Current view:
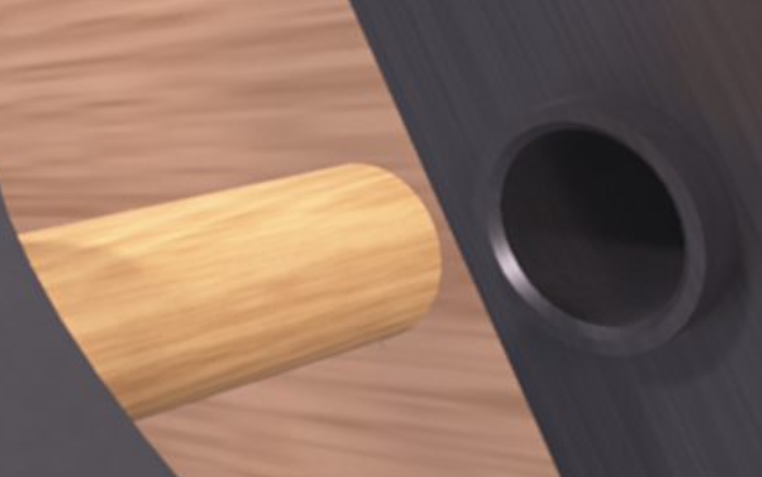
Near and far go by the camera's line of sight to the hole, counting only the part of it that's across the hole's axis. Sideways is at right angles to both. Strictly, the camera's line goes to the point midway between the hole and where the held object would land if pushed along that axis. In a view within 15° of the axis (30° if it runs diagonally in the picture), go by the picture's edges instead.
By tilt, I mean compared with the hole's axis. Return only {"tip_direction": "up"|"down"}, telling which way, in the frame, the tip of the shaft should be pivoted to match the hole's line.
{"tip_direction": "up"}
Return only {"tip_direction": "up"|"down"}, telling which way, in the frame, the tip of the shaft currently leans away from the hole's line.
{"tip_direction": "down"}
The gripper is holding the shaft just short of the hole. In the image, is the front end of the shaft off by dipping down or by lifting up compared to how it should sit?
down
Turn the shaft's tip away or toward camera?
toward
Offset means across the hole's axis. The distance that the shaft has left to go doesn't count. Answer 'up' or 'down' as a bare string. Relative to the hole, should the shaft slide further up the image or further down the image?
down
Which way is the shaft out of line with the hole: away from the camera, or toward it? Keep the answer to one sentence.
It is out of line away from the camera.
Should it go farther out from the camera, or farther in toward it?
Farther in toward the camera, 7.9 mm.
